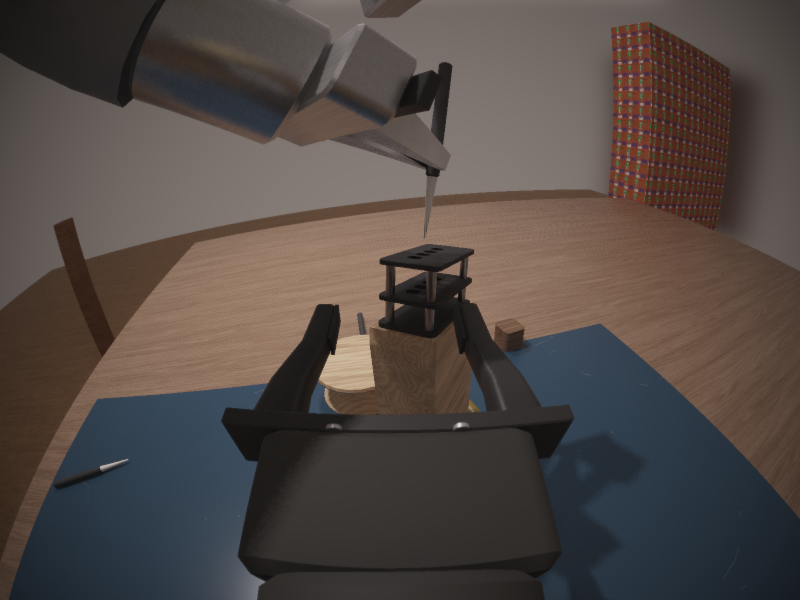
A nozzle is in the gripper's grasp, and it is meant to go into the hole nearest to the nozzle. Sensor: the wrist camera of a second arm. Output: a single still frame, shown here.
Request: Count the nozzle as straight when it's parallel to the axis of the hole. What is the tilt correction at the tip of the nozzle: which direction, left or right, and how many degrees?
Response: Right, 5°
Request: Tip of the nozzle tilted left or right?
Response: Left
